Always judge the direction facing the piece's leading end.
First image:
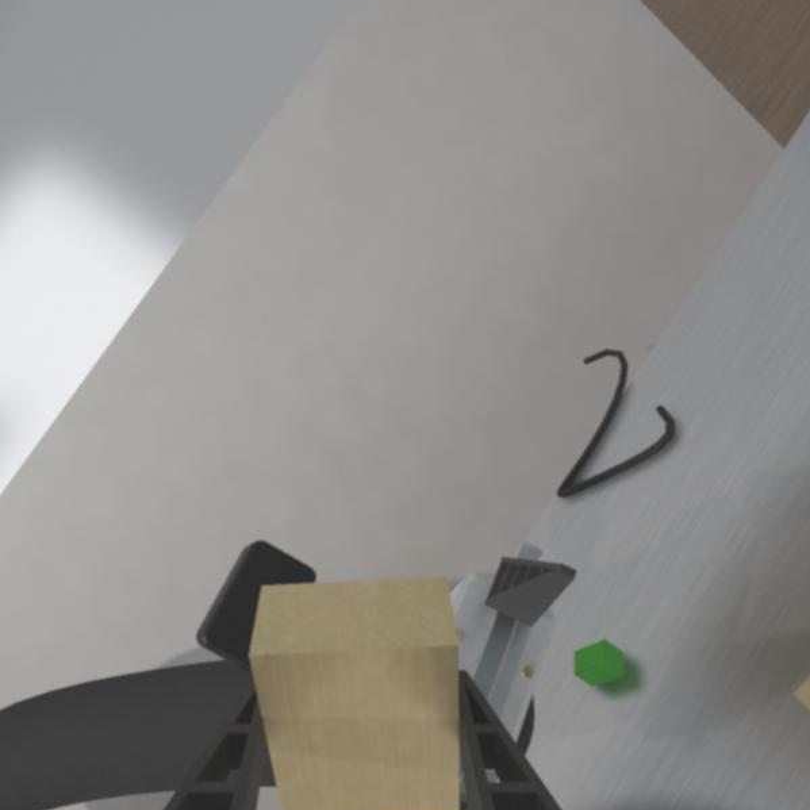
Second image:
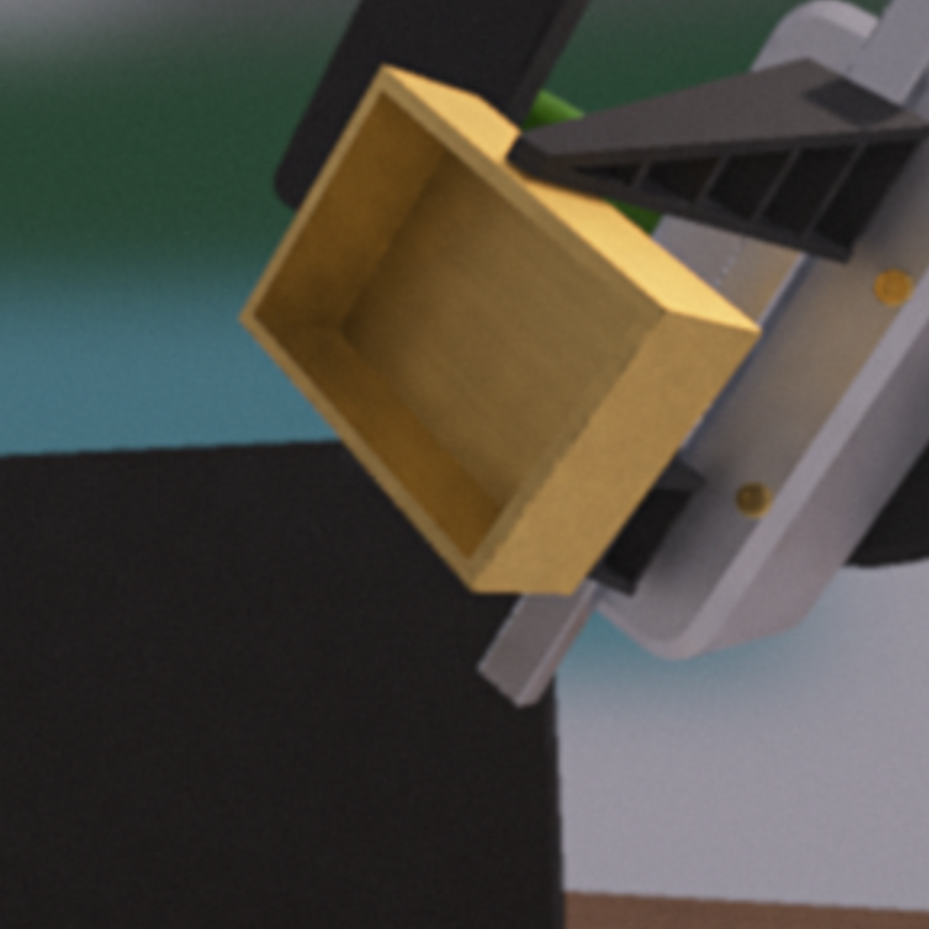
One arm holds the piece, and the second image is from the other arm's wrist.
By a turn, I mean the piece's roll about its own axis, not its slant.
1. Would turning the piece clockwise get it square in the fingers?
no
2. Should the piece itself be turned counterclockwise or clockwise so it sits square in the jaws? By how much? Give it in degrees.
4° counterclockwise
